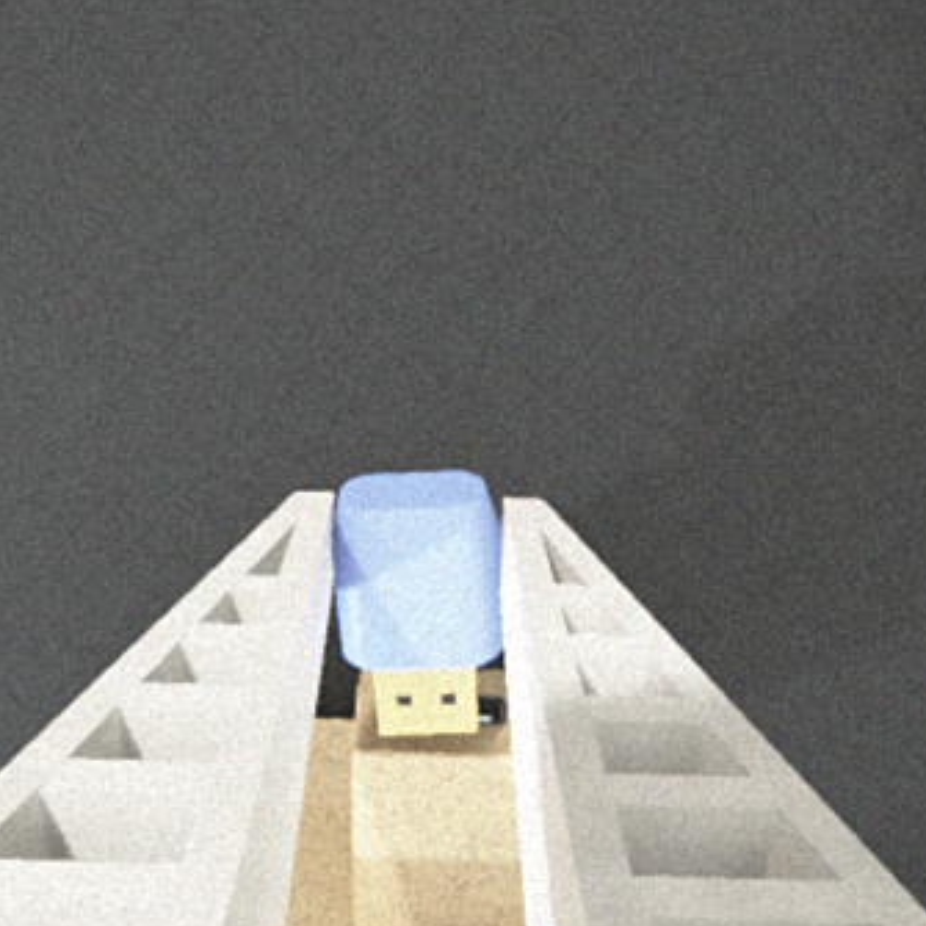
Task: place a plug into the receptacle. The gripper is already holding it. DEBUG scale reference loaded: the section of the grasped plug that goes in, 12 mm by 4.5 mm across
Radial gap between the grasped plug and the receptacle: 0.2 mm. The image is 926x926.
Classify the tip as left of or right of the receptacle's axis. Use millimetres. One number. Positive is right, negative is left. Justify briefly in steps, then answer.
Tip at [429, 722], receptacle at [454, 709]
Gap along the axis ≈ 4.8 mm
Pushed straight in, it lands at [427, 752]
Its miss has a component of 24.5 px left
Scale that way ≈ 7.78 px/mm
Offset = 24.5 / 7.78 = 3.1 mm
Final answer: -3.1
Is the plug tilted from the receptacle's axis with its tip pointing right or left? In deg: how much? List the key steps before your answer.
Tip at [429, 722]
30 mm back along its center line: [414, 517]
If it were straight, that would be at [437, 507]
The difference has a component of 22.3 px left
At about 9.14 px/mm, that's 22.3 / 9.14 = 2.4 mm
Its rear end leans asin(2.4 / 30) = 5° that way, so its tip points right
Final answer: right, 5°
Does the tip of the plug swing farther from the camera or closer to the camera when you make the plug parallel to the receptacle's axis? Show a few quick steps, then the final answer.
If it were straight, the plug would be seen about 51° from end-on
It's seen about 47° from end-on
Its rear end leans 51 - 47 = 4° closer to the camera, so its tip points farther from the camera
Final answer: closer
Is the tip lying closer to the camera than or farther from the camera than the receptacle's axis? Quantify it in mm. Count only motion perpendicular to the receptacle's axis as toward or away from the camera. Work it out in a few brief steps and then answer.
Tip at [429, 722], receptacle at [454, 709]
Gap along the axis ≈ 4.8 mm
Pushed straight in, it lands at [427, 752]
Its miss has a component of 44.5 px closer to the camera
Scale that way ≈ 4.98 px/mm
Offset = 44.5 / 4.98 = 8.9 mm
Final answer: closer, 8.9 mm
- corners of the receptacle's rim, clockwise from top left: [407, 696], [500, 698], [502, 722], [406, 719]
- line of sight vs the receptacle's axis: 52°
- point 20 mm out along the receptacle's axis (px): [461, 580]
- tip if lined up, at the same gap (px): [455, 679]
